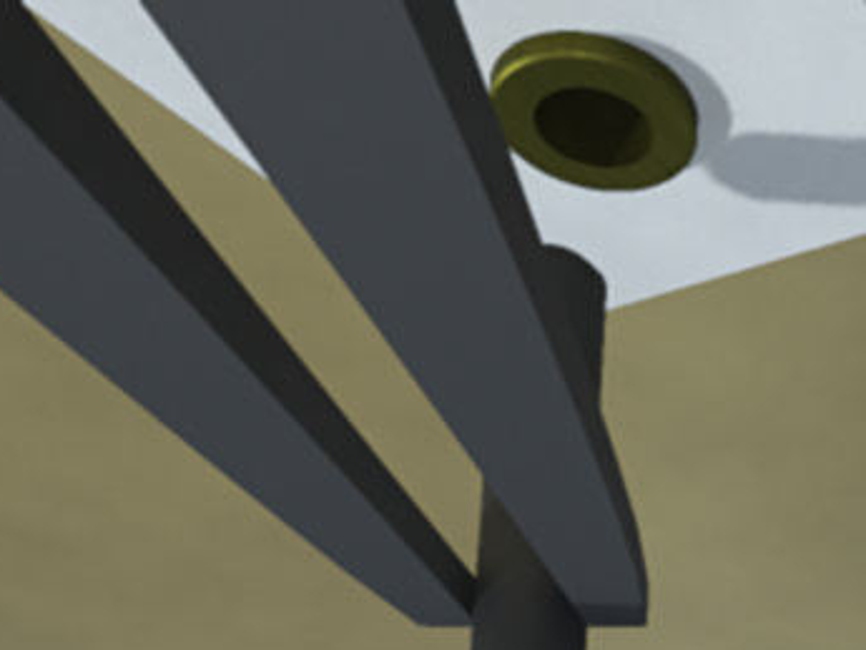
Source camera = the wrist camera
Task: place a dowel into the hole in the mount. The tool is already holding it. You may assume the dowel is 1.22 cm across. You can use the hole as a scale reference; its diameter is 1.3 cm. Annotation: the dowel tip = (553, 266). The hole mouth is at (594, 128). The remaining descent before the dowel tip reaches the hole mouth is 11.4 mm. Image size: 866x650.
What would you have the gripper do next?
Shift the dowel 3.4 mm right and 9.9 mm closer to the camera. Then slide it straight in.
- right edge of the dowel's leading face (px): (592, 272)
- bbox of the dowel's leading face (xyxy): [515, 243, 592, 288]
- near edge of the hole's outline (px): (597, 89)
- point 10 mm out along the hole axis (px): (589, 208)
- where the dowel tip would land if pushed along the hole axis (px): (559, 178)
